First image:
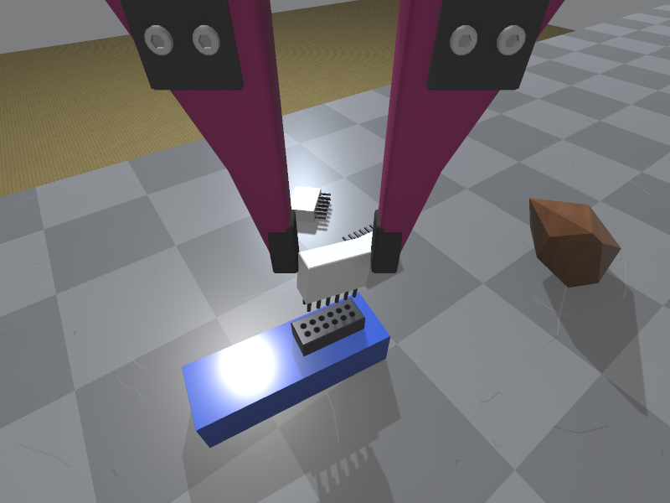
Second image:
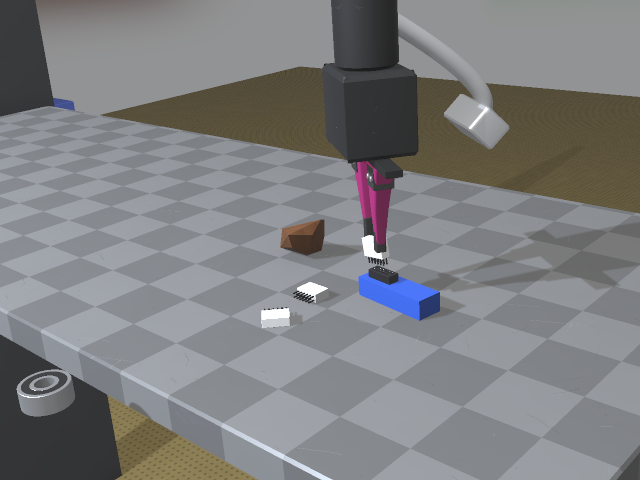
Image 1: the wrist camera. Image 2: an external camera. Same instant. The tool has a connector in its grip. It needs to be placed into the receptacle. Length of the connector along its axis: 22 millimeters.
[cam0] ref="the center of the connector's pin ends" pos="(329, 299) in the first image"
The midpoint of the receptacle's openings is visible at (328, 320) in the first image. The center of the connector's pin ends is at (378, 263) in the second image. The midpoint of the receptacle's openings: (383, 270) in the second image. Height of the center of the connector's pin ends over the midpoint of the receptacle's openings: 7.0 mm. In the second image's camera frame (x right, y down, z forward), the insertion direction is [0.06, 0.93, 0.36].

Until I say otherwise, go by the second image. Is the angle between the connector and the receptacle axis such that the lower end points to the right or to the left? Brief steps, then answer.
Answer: Lower end at (378, 263)
10 mm back along its center line: (376, 251)
If it were straight, that would be at (377, 252)
The difference has a component of 1.4 px to the left
At about 1.24 px/mm, that's 1.4 / 1.24 = 1.1 mm
Its top leans asin(1.1 / 10) = 6° that way, so its lower end points to the right
Final answer: right
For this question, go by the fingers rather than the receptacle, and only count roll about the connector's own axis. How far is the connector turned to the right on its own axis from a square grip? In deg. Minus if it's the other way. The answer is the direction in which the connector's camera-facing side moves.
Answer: 27
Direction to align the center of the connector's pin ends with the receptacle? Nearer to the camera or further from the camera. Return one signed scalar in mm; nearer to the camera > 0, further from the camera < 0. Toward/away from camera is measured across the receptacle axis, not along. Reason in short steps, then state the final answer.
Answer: The second image: lower end at (378, 263), receptacle at (383, 270)
The first image: lower end at (329, 299), receptacle at (328, 320)
Let g be the gap along the axis, d the offset away from the second image's camera, and s the offset to the right in the second image
s ≈ -3.8 mm
In the second image it looks 6.2 mm out along the axis: 0.92 g + 0.4 d = 6.2
In the first image it looks 0.7 mm across the axis (right is positive): 0.96 d - 0.29 s = 0.7
Solving: g = 6.9 mm, d = -0.4 mm
Final answer: -0.4
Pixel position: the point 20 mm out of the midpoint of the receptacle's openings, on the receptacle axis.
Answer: (382, 248)
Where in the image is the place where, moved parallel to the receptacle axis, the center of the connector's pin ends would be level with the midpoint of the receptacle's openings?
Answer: (378, 271)
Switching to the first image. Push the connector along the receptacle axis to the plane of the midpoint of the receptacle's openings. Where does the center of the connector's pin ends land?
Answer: (330, 311)
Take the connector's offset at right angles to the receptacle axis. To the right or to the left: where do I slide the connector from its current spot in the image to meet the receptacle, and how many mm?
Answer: To the left, 0.7 mm
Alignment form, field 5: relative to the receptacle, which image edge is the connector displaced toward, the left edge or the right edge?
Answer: Right edge
